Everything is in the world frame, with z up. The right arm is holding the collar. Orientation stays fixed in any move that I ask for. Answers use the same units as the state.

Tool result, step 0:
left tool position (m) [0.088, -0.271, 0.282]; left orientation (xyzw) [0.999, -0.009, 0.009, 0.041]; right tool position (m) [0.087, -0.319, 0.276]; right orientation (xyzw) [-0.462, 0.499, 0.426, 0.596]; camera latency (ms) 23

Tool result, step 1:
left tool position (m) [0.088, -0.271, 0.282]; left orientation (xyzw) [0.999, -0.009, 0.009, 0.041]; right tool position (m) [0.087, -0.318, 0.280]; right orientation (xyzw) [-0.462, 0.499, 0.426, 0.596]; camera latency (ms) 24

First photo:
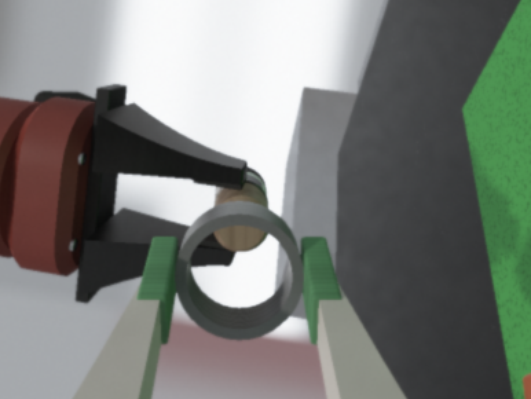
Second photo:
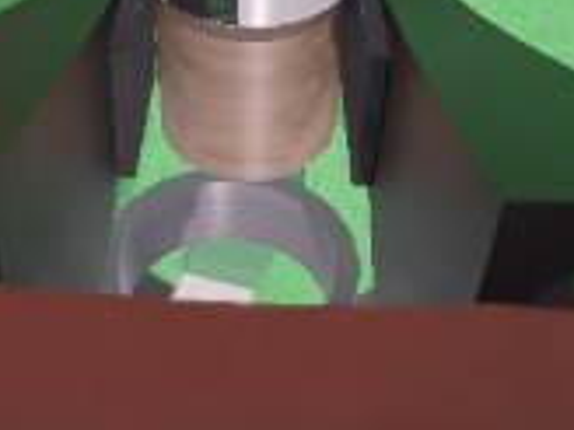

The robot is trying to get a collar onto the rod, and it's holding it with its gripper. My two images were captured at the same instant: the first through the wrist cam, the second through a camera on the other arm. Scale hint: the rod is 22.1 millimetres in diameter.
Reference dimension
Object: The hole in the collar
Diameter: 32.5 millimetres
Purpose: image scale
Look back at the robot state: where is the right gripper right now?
[0.087, -0.318, 0.280]

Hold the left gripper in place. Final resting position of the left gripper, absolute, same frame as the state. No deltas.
[0.088, -0.271, 0.282]
